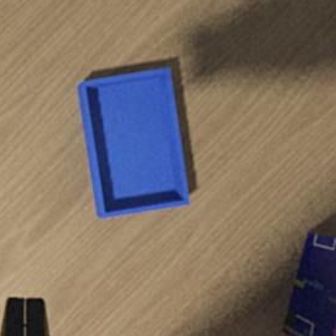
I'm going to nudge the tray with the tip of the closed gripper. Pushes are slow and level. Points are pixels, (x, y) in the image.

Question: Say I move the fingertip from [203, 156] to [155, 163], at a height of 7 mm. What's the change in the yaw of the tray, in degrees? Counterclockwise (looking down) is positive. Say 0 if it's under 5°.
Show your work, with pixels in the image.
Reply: In the image, it goes mostly left.
The center of mass is at [130, 144].
The push's line passes below the center of mass.
Pushing left, below the center of mass, turns it clockwise.
Answer: -19
